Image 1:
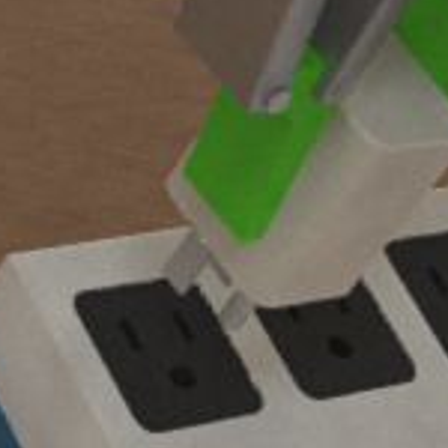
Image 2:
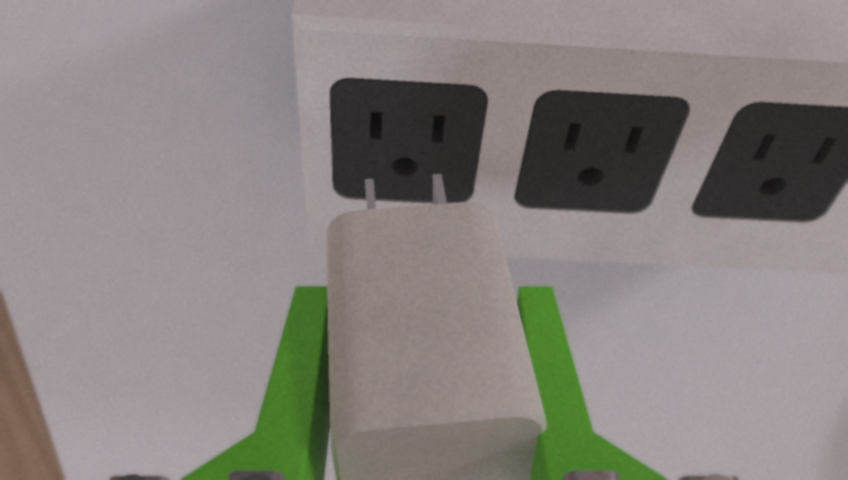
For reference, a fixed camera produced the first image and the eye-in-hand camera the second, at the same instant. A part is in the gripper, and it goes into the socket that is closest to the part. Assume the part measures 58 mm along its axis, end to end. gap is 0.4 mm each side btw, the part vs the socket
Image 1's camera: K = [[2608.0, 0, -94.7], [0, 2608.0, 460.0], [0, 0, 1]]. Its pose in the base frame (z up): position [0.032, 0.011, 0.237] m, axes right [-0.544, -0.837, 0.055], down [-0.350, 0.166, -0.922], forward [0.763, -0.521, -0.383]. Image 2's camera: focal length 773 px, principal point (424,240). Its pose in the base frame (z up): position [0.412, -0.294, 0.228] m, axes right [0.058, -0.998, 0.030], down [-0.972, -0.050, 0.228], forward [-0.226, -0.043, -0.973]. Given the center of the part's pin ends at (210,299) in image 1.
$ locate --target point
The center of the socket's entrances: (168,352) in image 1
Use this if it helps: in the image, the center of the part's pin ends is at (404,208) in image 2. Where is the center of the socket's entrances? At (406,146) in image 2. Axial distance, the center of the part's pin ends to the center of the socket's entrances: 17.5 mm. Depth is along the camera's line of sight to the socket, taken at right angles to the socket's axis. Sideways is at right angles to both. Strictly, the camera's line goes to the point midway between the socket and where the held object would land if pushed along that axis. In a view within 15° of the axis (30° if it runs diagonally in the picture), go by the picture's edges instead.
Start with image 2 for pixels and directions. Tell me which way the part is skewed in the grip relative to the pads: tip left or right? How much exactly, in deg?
6 degrees left
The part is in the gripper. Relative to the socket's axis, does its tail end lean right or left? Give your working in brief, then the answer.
Tip at (404,208)
50 mm back along its center line: (433,434)
If it were straight, that would be at (395,448)
The difference has a component of 36.9 px right
At about 6.69 px/mm, that's 36.9 / 6.69 = 5.5 mm
Its tail end leans asin(5.5 / 50) = 6° that way, so its tip points left
Answer: Right
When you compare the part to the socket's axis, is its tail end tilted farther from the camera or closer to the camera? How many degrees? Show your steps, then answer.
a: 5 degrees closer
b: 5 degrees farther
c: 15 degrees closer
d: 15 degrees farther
If it were straight, the part would be seen about 47° from end-on
It's seen about 42° from end-on
Its tail end leans 47 - 42 = 5° closer to the camera, so its tip points farther from the camera
Answer: a
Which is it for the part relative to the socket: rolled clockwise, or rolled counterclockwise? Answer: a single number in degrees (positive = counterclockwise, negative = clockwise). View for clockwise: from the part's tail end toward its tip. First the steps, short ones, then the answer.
Across its tip, its midline runs from (367,211) to (440,205)
Matched to the socket, that would run from (367,209) to (440,207)
So it's rolled about 4° counterclockwise
Answer: 4
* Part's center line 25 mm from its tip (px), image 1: (279,207)
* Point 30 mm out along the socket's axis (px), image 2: (402,256)
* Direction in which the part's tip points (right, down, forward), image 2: [-0.10, -0.70, 0.71]
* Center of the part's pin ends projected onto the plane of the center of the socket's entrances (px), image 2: (406,147)
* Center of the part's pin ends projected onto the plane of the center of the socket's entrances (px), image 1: (169,353)
